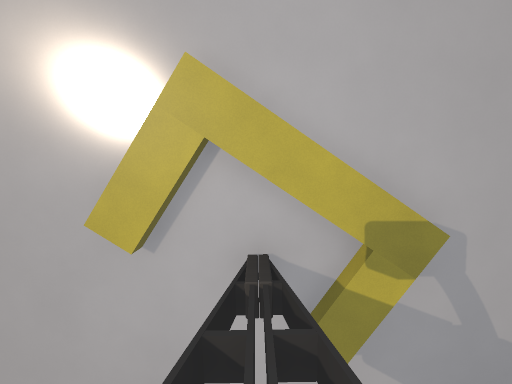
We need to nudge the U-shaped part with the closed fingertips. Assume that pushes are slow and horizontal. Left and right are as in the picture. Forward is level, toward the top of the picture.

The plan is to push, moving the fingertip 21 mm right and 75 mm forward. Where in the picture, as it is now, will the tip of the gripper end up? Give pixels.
(297, 137)

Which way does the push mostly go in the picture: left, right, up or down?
up

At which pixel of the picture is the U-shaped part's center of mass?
(279, 209)

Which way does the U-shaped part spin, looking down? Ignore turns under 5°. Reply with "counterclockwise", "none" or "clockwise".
none
